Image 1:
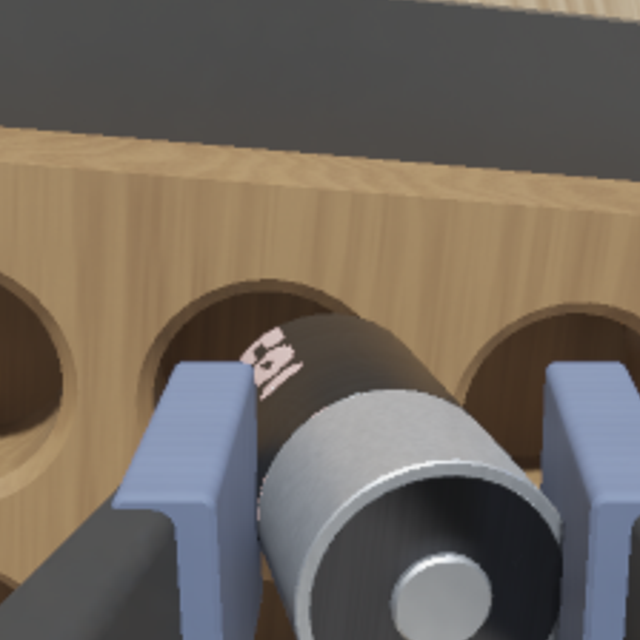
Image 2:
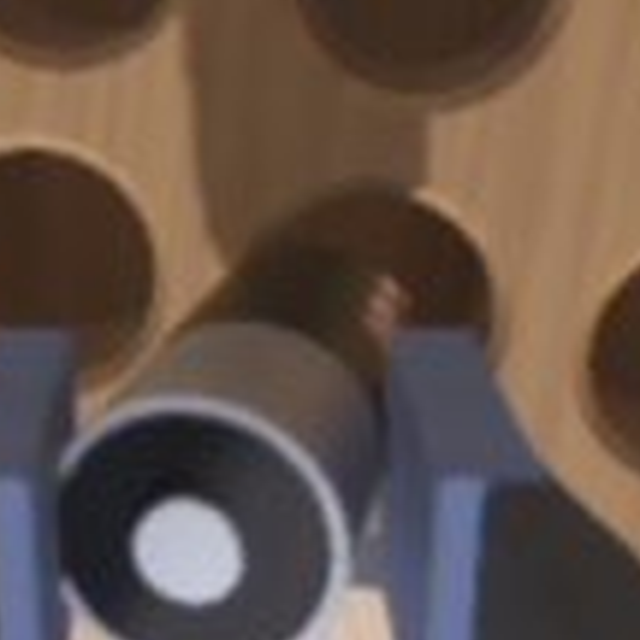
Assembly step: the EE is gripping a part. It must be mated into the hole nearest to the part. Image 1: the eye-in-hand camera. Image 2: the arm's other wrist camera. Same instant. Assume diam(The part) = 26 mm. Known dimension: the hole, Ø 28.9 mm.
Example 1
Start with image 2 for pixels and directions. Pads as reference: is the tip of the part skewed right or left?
right
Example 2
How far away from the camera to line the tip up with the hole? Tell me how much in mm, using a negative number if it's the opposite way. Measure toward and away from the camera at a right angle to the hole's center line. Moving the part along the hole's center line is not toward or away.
-2
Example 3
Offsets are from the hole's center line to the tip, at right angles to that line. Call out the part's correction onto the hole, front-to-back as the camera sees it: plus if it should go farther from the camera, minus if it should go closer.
-2 mm
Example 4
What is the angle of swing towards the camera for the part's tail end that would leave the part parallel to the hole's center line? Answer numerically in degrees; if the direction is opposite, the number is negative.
1
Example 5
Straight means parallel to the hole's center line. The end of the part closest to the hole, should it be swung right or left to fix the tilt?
It should be swung left.
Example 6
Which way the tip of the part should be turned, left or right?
It should be turned to the left.
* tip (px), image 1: [325, 417]
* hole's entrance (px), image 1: [267, 405]
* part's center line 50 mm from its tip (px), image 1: [439, 598]
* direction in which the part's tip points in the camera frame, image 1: [-0.24, -0.35, 0.90]
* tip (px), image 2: [307, 355]
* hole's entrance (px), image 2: [370, 316]
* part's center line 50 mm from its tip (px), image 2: [191, 546]
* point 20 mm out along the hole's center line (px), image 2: [366, 371]
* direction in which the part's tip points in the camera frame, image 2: [0.24, -0.36, 0.90]
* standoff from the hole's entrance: 10 mm
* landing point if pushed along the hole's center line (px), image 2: [313, 328]
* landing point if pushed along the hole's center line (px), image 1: [319, 390]
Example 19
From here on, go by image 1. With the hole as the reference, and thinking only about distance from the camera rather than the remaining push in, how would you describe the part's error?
Closer to the camera than the target
